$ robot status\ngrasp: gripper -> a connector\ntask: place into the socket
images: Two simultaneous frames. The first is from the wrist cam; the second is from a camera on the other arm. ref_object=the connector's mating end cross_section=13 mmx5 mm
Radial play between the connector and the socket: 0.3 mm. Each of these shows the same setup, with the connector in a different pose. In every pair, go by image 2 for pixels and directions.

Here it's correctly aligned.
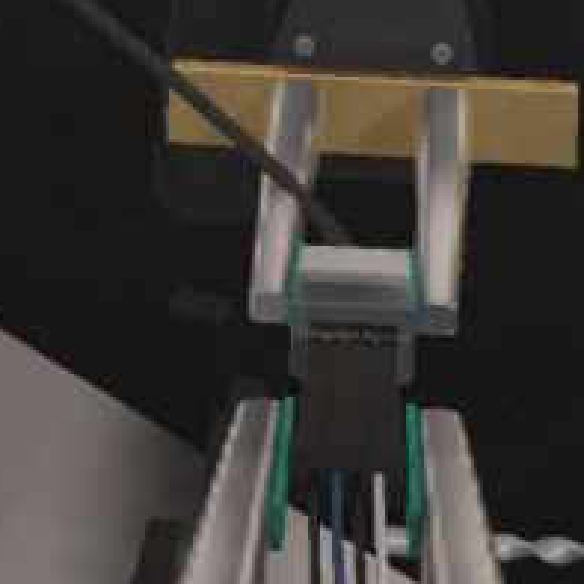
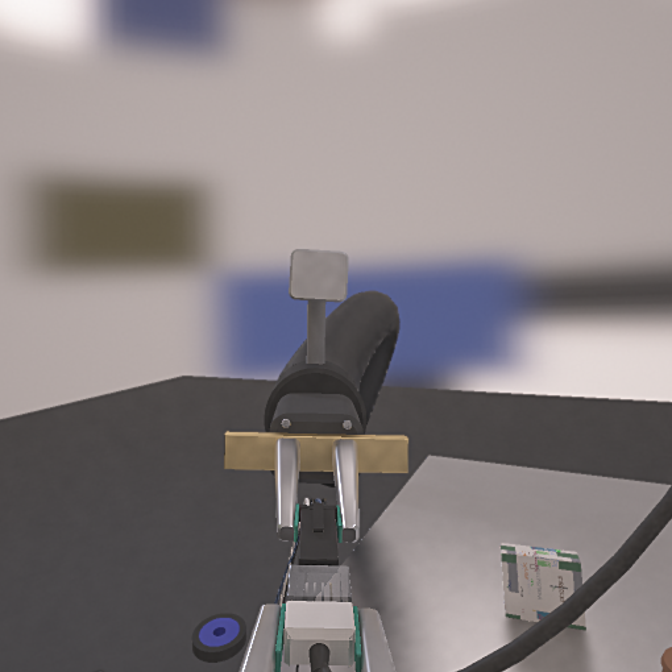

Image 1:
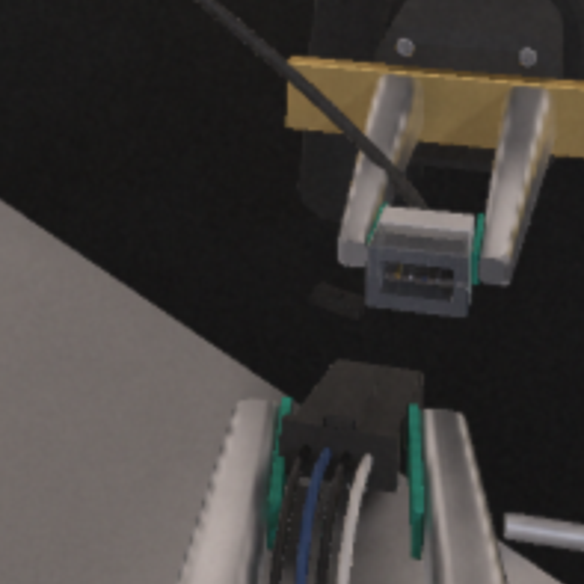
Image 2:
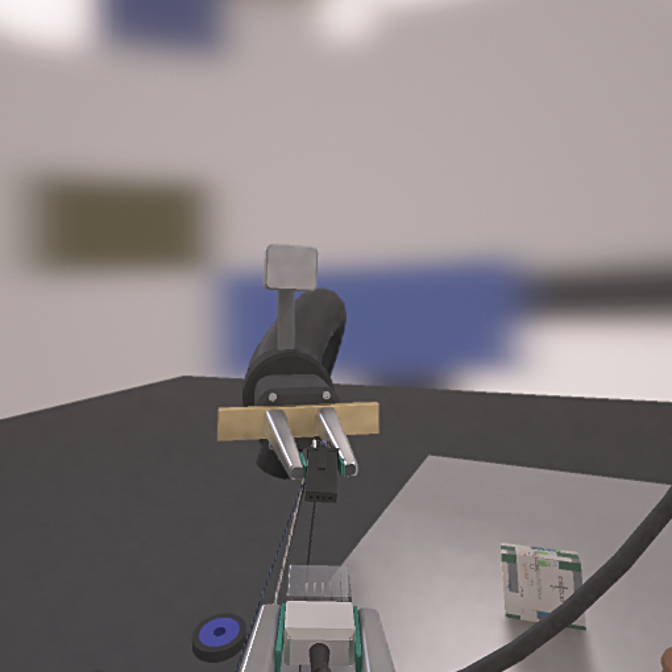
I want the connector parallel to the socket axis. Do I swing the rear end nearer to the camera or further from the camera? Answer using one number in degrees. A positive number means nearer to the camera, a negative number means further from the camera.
-9
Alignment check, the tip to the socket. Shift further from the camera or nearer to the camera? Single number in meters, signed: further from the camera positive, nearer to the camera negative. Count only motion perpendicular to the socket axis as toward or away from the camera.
0.001
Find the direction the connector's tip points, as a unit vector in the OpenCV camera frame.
[-0.05, 0.26, -0.96]

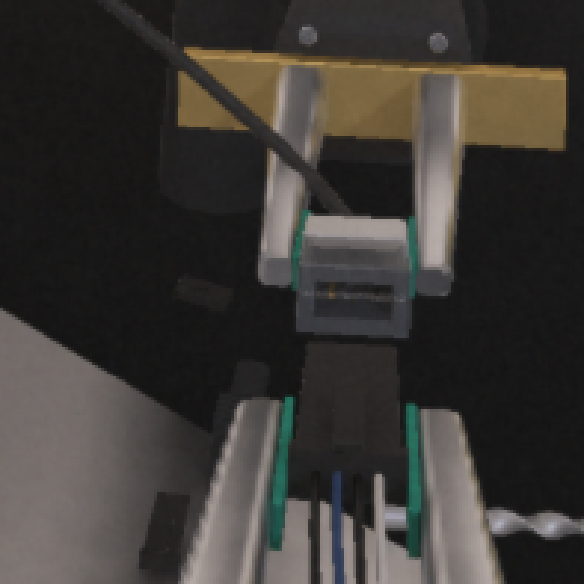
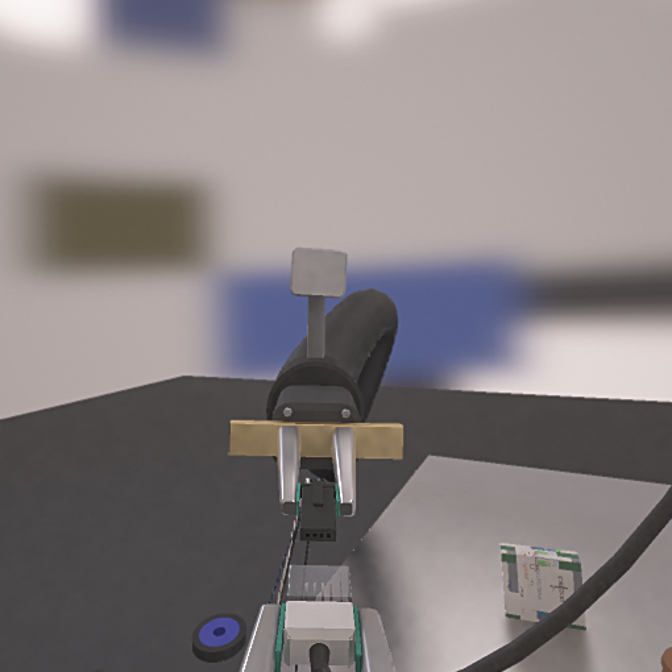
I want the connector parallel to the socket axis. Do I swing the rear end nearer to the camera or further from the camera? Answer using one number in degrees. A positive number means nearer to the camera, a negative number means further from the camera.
0
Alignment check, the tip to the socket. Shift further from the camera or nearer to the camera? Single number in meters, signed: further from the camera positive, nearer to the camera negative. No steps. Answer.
0.000
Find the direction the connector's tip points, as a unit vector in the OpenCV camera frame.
[0.00, 0.11, -0.99]
